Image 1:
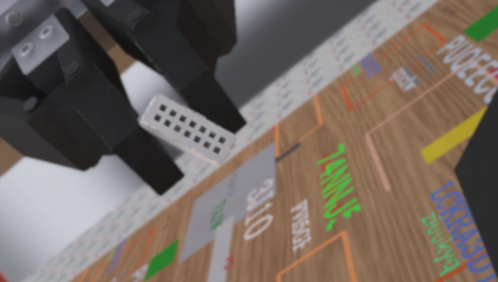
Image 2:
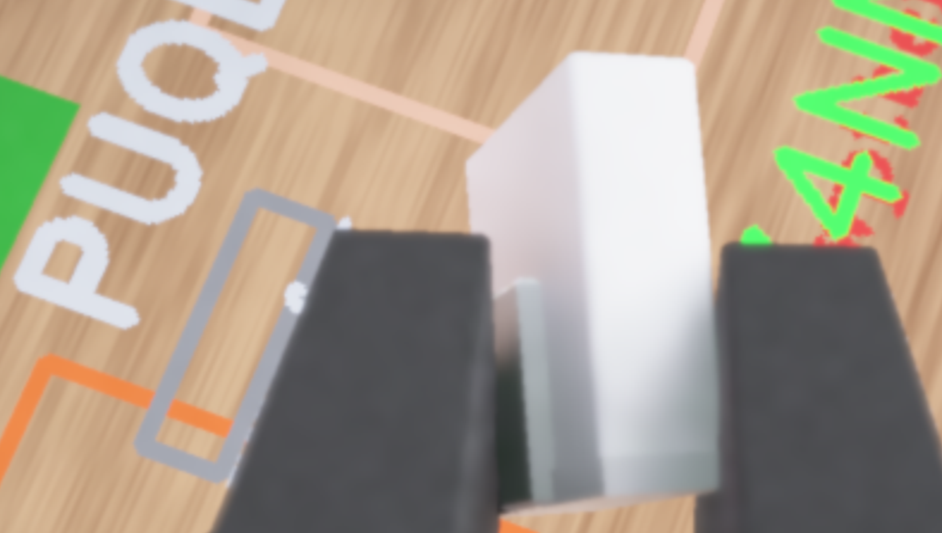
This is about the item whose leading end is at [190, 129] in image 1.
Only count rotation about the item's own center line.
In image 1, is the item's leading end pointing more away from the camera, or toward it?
toward
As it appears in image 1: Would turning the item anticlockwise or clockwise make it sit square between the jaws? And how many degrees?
clockwise, 21°
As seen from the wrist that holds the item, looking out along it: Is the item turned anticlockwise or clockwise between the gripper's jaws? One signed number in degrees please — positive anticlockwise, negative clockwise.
-21
